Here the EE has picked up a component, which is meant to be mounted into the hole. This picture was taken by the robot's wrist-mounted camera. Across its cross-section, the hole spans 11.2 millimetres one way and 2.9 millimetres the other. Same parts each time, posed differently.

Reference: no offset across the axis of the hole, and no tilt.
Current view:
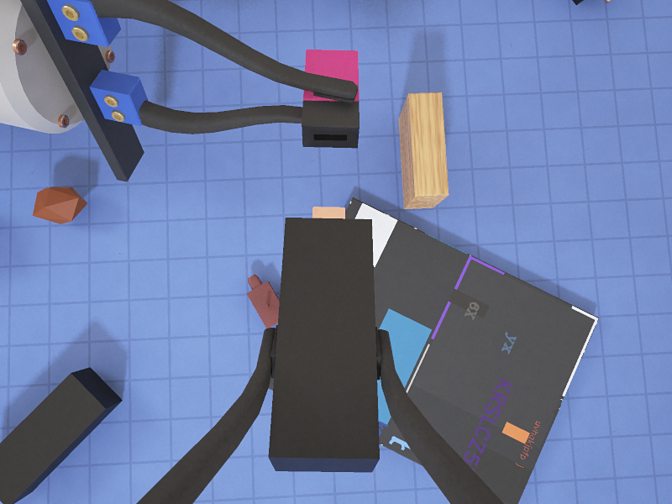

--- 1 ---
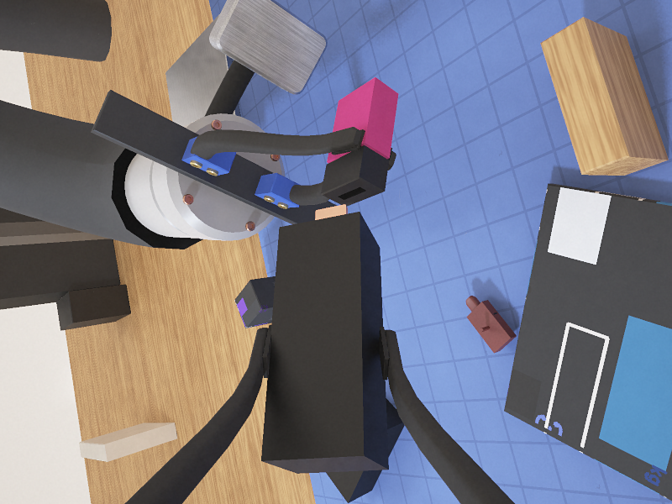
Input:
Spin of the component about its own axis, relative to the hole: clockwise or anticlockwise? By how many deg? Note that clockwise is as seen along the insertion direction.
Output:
Clockwise, 30°
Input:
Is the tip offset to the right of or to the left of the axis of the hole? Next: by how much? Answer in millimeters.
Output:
Left, 5.5 mm
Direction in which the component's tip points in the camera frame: [0.01, -0.86, 0.52]
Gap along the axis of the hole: 7.5 mm

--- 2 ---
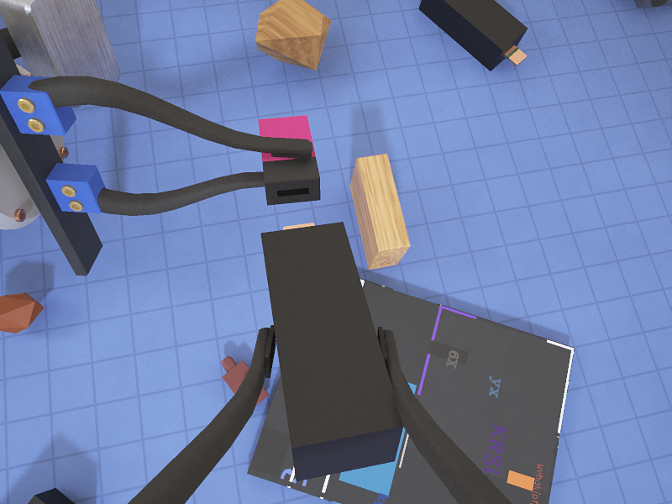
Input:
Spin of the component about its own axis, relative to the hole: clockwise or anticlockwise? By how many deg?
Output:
0°
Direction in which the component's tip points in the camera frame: [-0.20, -0.73, 0.66]
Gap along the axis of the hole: 19.7 mm

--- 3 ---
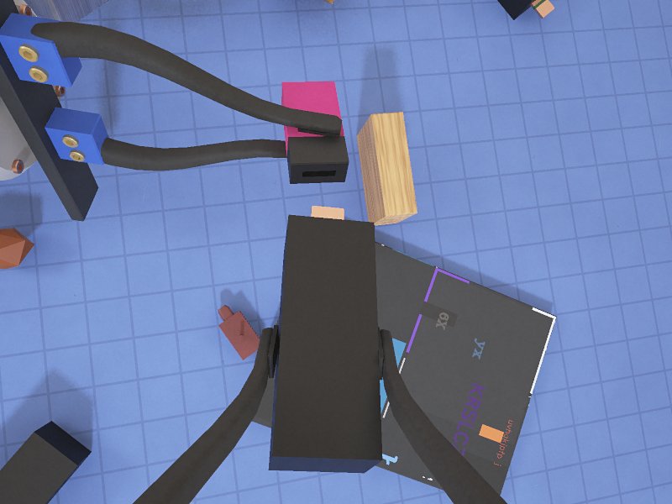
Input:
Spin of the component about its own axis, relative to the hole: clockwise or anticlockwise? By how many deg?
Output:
Clockwise, 2°
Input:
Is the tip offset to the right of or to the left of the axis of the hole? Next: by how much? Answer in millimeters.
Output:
Right, 1.1 mm
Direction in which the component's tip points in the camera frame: [0.01, -0.86, 0.52]
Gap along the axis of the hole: 17.5 mm

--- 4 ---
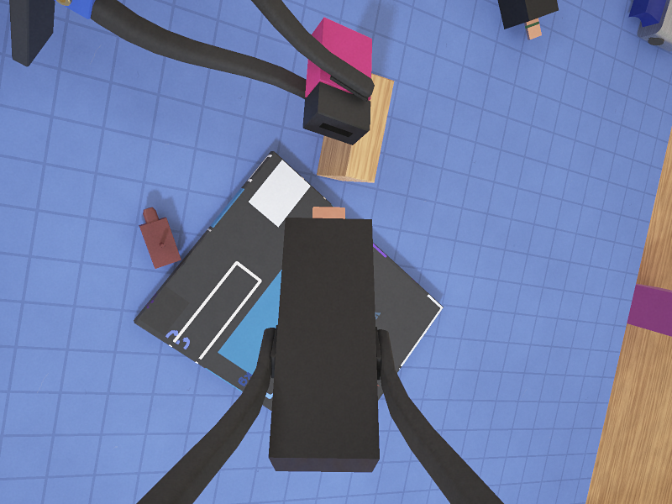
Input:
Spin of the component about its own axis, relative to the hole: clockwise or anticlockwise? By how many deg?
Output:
Anticlockwise, 28°
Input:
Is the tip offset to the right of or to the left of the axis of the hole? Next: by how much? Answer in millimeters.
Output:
Left, 1.0 mm
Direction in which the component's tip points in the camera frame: [0.01, -0.86, 0.52]
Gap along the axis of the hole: 27.4 mm

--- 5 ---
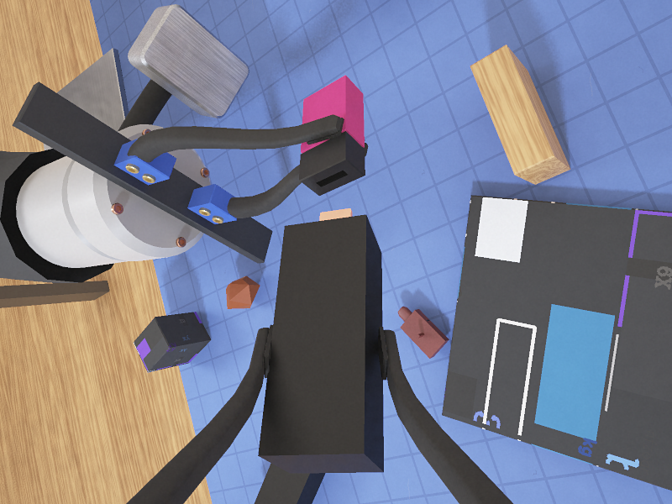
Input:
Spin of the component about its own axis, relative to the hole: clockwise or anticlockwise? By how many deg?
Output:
Clockwise, 21°
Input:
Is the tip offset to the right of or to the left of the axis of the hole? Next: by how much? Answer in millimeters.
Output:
Right, 1.5 mm
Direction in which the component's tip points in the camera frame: [0.04, -0.83, 0.55]
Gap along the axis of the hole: 13.7 mm

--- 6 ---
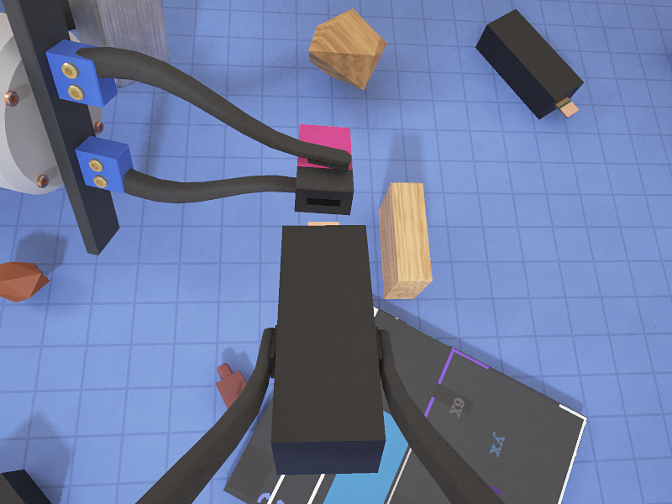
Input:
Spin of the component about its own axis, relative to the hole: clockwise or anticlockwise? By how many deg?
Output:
Anticlockwise, 5°
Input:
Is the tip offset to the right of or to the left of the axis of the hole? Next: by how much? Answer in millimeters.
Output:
0.0 mm
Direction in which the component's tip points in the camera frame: [-0.03, -0.75, 0.66]
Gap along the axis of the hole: 10.1 mm

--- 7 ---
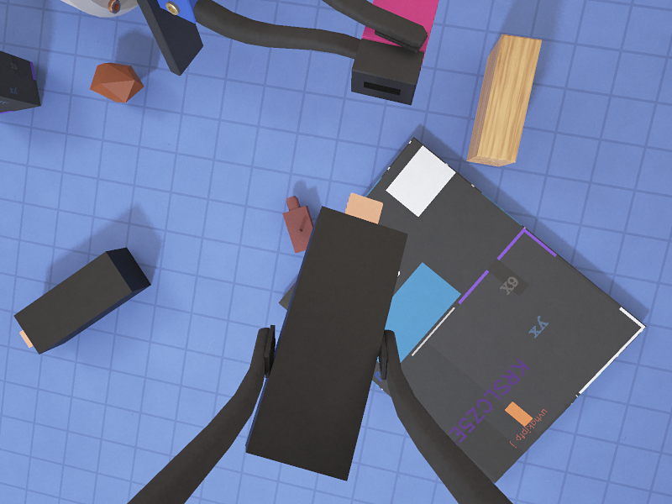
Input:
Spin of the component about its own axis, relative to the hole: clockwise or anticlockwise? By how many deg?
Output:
Clockwise, 10°
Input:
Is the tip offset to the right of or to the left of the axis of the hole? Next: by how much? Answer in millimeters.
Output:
Right, 4.6 mm
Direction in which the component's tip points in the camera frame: [0.27, -0.91, 0.31]
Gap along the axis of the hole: 32.1 mm
